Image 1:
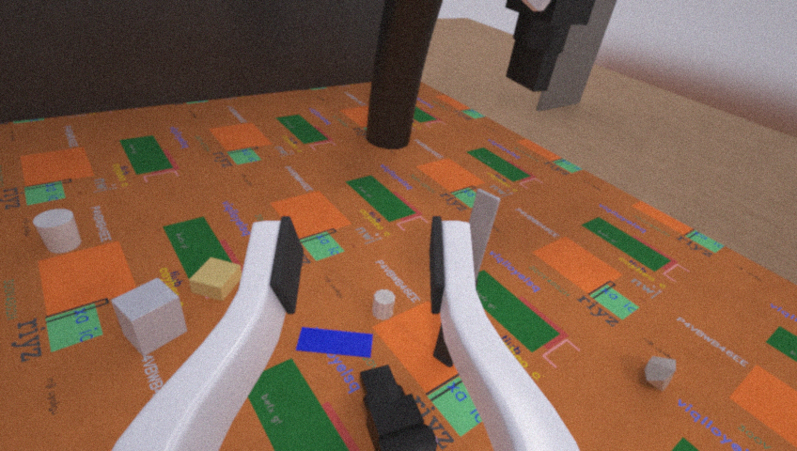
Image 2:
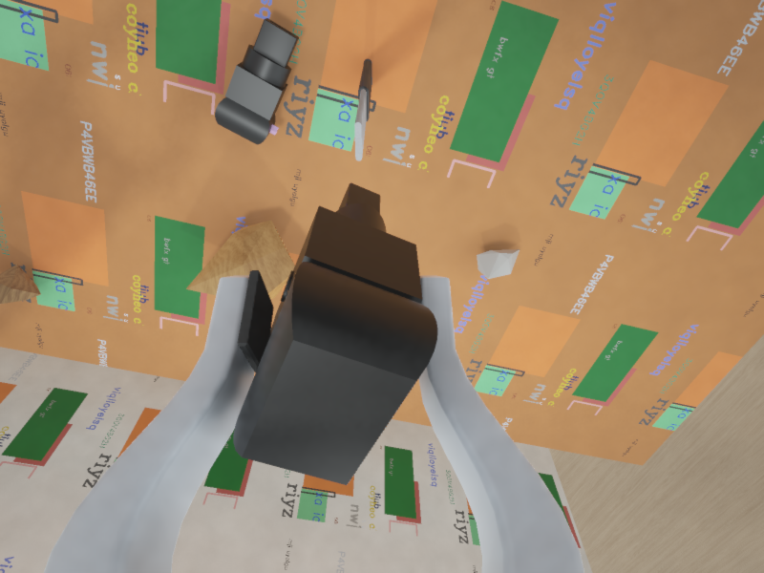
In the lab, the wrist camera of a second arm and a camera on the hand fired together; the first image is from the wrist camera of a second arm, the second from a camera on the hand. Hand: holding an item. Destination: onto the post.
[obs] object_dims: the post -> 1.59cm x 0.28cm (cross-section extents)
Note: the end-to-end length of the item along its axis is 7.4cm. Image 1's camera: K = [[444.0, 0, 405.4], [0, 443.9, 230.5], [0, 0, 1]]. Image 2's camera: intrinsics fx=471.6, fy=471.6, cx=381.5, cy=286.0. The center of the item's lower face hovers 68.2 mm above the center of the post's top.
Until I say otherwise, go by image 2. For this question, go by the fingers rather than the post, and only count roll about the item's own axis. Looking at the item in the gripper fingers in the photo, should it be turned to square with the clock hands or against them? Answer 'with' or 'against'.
against
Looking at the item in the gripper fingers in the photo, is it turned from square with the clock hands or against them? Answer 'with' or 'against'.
with
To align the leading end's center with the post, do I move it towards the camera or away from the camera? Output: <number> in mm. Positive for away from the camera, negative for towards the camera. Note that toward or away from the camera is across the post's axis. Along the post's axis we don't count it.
-3.0
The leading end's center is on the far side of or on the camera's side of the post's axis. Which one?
Far side
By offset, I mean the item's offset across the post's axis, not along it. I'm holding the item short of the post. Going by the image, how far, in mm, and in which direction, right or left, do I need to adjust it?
1.0 mm, left
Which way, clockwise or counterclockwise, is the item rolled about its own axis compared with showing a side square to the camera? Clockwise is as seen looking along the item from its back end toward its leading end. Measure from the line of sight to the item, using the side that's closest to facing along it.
Clockwise
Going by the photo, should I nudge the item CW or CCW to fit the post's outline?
Nudge it 24° CCW.
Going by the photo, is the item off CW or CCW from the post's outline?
It's off 24° CW.
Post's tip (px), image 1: (488, 194)
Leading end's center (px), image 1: (525, 83)
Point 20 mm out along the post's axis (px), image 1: (496, 165)
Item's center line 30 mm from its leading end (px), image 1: (543, 20)
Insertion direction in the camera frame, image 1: [-0.13, 0.80, 0.59]
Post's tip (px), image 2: (358, 142)
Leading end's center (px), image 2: (350, 221)
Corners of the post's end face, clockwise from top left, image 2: (354, 122), (361, 122), (362, 160), (355, 160)
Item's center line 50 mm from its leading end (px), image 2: (336, 328)
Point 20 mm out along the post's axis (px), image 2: (356, 157)
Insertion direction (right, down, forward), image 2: [0.00, -0.55, 0.83]
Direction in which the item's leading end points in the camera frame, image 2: [0.01, -0.55, 0.83]
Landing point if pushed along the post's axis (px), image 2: (359, 149)
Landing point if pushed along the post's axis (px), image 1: (493, 196)
